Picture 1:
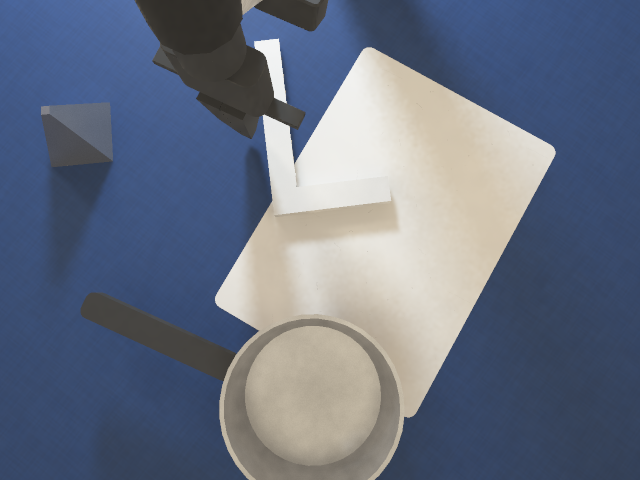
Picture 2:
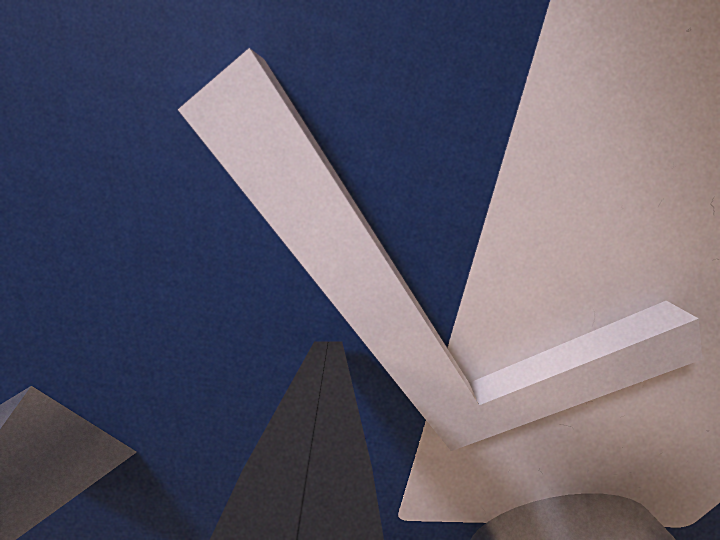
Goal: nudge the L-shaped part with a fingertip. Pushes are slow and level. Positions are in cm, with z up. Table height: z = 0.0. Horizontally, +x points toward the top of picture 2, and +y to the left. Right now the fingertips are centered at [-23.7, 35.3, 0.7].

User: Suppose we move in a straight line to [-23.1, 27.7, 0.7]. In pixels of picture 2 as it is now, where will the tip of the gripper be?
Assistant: [526, 333]

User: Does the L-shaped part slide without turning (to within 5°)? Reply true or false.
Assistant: true

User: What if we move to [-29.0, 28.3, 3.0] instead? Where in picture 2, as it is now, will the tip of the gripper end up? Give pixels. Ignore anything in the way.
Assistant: [504, 485]
